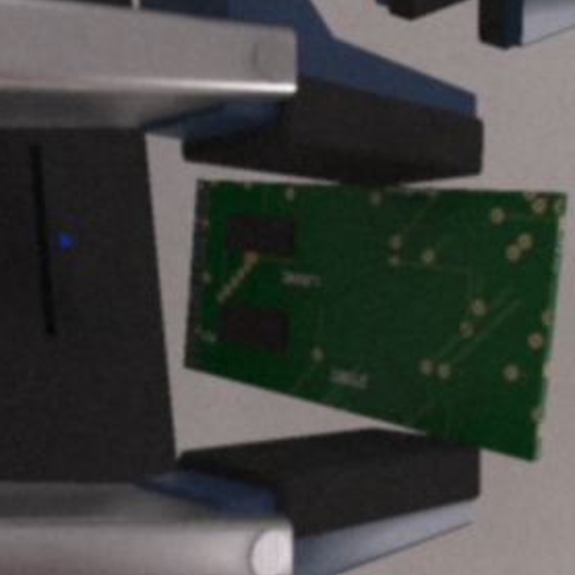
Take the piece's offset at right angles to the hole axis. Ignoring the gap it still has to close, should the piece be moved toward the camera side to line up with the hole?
Yes
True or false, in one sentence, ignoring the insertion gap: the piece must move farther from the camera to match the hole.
False, it must not move farther from the camera.
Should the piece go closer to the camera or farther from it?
Closer
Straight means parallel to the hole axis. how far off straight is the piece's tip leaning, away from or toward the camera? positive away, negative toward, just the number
+9.5°
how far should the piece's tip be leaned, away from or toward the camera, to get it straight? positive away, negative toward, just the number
-9.5°
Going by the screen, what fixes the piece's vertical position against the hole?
Bring it higher
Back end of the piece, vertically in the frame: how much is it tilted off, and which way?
13.9°, down
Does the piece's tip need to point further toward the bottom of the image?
Yes
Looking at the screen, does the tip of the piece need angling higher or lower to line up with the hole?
Lower
